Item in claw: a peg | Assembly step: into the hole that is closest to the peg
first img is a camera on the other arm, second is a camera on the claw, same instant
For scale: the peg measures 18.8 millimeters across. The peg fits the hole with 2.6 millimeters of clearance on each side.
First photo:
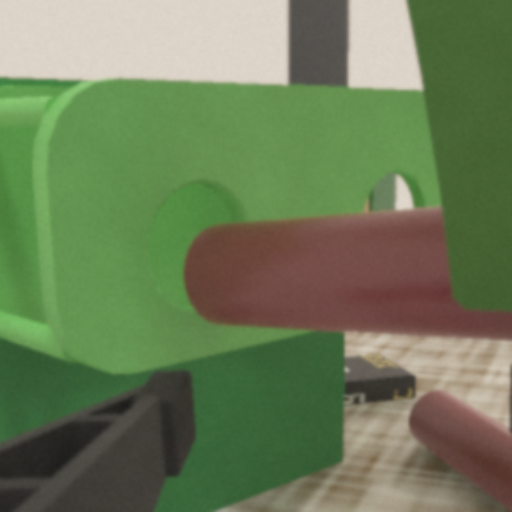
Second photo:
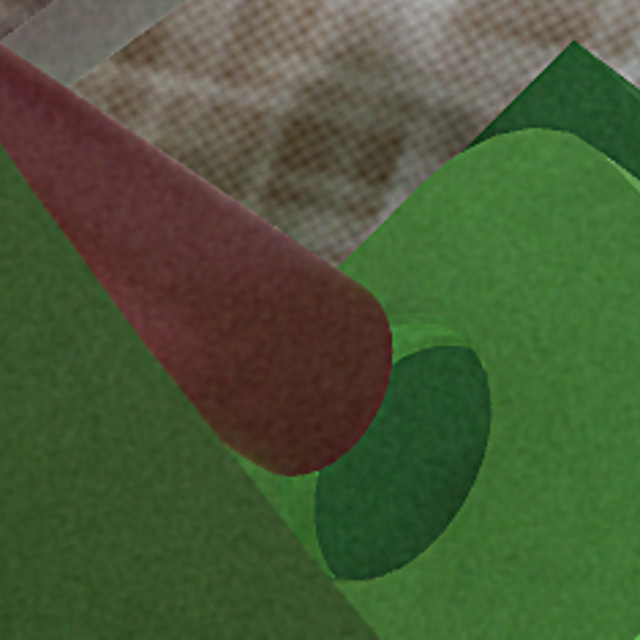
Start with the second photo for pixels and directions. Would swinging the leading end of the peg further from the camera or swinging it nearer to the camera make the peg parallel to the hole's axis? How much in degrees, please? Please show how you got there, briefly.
If it were straight, the peg would be seen about 56° from end-on
It's seen about 49° from end-on
Its back end leans 56 - 49 = 7° nearer to the camera, so its leading end points further from the camera
=> nearer, 7 degrees

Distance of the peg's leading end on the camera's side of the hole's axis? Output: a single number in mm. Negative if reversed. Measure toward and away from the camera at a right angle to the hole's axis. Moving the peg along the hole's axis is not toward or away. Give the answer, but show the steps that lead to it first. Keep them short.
The second photo: leading end at (307, 373), hole at (375, 441)
The first photo: leading end at (224, 274), hole at (202, 247)
Let g be the gap along the axis, d the offset away from the second photo's camera, and s the offset downward in the second photo
s ≈ -1.6 mm
In the second photo it looks 7.4 mm out along the axis: 0.8 g + 0.6 d = 7.4
In the first photo it looks 4.4 mm across the axis (down is positive): 0.84 d - 0.55 s = 4.4
Solving: g = 6.1 mm, d = 4.2 mm
=> -4.2

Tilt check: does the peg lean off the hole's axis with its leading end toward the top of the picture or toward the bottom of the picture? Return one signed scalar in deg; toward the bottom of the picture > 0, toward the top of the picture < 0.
-2

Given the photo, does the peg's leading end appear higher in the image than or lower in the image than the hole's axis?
higher

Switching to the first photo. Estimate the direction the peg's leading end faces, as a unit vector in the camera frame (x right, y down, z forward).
[-0.68, -0.07, 0.73]

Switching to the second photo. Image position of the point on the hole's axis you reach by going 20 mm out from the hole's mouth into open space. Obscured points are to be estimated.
(200, 320)

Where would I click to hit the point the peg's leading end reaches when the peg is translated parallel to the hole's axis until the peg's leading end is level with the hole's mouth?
(358, 408)

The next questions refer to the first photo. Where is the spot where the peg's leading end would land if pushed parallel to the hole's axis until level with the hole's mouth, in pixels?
(203, 271)

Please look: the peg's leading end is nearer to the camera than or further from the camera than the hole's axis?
further
